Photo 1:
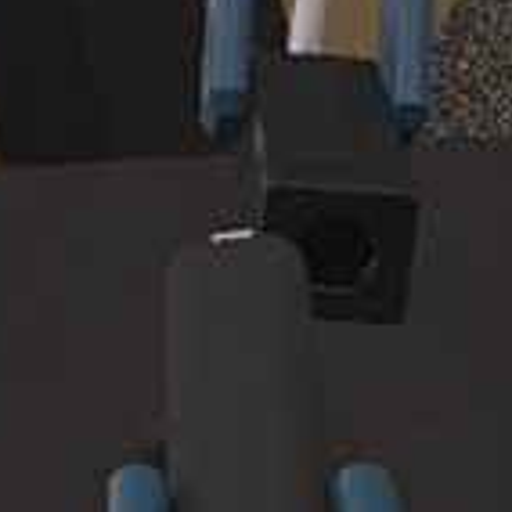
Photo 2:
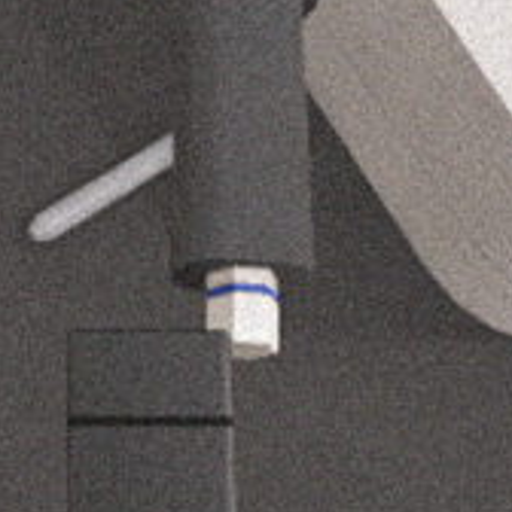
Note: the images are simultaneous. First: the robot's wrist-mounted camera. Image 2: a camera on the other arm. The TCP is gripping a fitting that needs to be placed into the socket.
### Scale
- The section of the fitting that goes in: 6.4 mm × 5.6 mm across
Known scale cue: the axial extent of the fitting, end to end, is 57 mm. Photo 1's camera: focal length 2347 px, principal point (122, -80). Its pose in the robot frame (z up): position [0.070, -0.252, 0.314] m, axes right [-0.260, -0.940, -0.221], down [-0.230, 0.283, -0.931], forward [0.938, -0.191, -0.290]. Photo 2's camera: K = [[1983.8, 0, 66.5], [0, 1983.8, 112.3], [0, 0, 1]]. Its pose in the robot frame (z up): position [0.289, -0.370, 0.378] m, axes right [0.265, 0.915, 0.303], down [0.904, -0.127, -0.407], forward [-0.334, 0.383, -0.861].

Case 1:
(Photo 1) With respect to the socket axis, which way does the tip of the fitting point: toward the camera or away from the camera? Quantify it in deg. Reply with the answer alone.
0°

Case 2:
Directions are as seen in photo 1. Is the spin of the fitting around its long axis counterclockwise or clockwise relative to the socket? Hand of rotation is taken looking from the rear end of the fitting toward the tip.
counterclockwise

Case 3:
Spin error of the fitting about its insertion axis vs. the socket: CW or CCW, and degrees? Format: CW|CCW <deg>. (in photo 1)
CCW 13

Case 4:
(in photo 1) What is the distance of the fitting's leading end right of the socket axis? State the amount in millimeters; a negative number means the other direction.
-8.6

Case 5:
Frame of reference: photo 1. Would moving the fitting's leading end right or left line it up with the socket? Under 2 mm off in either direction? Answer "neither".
right
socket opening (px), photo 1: (334, 254)
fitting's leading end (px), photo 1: (236, 261)
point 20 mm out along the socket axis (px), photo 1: (354, 352)
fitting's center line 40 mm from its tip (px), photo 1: (248, 481)
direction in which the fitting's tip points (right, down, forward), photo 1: [0.02, -0.25, 0.97]
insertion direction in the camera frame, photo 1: [0.01, -0.25, 0.97]
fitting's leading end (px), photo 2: (243, 349)
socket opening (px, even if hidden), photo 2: (146, 348)
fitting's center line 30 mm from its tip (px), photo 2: (237, 38)
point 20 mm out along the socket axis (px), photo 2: (142, 134)
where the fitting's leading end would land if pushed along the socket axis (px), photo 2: (243, 352)
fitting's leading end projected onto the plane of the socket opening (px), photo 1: (236, 260)

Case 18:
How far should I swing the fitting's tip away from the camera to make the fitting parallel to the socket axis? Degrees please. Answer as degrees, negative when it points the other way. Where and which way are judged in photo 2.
0

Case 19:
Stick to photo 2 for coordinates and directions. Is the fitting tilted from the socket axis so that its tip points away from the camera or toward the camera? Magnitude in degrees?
0°
